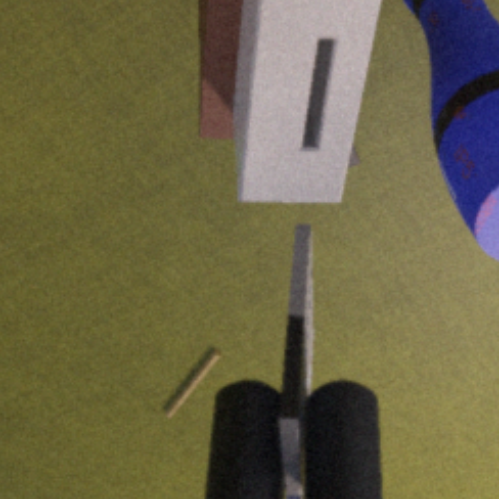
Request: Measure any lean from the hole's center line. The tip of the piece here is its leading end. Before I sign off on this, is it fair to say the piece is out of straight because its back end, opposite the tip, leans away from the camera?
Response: No
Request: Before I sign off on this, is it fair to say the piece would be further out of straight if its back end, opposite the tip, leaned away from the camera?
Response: No
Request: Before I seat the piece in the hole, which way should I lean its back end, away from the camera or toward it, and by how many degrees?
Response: Away from the camera, by 3 degrees.
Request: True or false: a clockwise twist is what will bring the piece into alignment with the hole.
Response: True
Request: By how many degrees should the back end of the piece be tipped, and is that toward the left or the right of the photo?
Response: 9°, toward the right.
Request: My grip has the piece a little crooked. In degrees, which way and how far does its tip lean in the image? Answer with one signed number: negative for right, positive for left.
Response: -9°
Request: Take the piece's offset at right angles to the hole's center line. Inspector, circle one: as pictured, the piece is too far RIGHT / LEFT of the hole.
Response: Left
